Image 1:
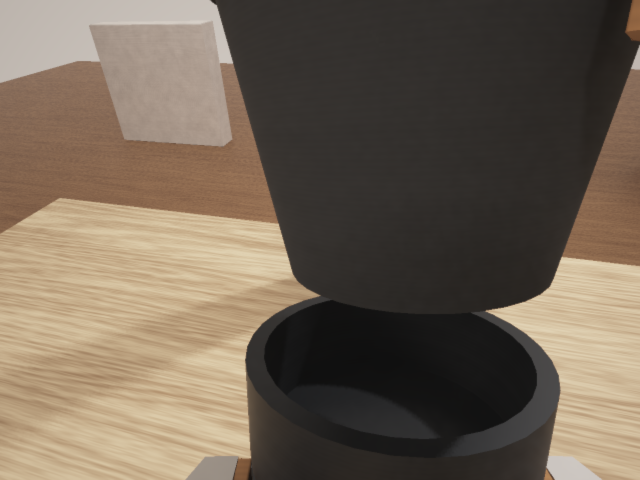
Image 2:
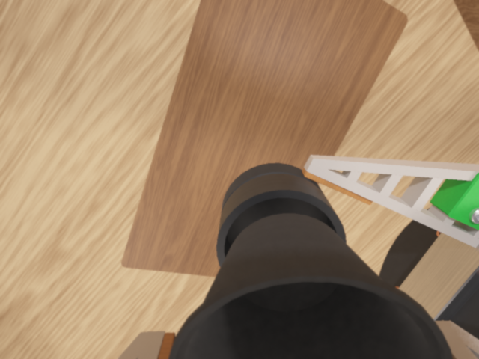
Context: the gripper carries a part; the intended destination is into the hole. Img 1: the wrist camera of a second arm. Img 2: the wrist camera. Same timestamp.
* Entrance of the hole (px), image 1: [393, 346]
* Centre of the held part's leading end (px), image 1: [414, 261]
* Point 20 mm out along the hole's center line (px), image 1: [402, 198]
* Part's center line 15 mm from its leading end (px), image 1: [416, 142]
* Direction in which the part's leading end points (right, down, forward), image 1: [0.04, 0.96, 0.27]
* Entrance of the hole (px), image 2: [281, 250]
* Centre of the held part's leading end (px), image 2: [286, 266]
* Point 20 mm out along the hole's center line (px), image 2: [290, 294]
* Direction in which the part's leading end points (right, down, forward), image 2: [0.04, -0.38, 0.92]
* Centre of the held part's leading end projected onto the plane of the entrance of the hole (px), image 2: [281, 243]
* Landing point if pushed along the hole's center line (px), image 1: [409, 342]
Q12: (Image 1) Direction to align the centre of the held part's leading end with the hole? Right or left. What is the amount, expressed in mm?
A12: Left, 2 mm
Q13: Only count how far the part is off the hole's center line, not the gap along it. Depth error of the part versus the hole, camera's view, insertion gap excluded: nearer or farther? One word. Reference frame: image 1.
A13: farther
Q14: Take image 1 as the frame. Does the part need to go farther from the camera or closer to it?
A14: Closer to the camera, by 1 mm.
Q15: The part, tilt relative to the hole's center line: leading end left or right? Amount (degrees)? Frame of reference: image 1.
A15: Right, 2.6 deg
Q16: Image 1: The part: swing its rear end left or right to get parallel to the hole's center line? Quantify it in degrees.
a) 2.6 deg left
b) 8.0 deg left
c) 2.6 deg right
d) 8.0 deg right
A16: c
